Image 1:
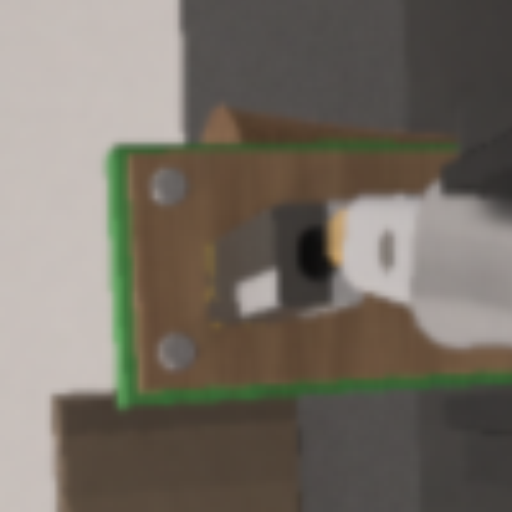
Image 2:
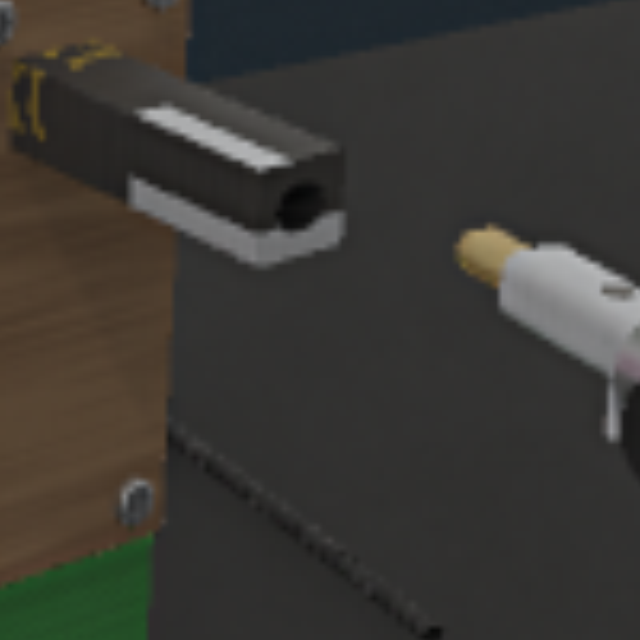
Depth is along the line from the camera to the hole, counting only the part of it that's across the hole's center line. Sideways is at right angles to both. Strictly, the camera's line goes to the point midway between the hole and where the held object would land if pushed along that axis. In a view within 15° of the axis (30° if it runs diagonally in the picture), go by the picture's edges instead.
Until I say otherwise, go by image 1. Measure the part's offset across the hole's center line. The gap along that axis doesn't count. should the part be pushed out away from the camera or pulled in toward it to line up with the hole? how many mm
pushed out away from the camera, 4.8 mm

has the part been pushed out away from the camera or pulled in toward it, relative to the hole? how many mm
pulled in toward the camera, 4.8 mm

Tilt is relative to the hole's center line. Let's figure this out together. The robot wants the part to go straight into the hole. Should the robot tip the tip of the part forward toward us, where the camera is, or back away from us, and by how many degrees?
Forward toward us, 4 degrees.

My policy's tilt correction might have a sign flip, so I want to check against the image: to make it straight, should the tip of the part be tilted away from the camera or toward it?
The tip should be tilted toward the camera.

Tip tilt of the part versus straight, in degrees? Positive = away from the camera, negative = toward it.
+4°

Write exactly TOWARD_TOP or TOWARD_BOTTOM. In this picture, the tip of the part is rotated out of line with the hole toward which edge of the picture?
TOWARD_TOP

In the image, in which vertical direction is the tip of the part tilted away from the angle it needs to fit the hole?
Up

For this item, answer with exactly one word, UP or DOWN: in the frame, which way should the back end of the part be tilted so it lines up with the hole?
UP
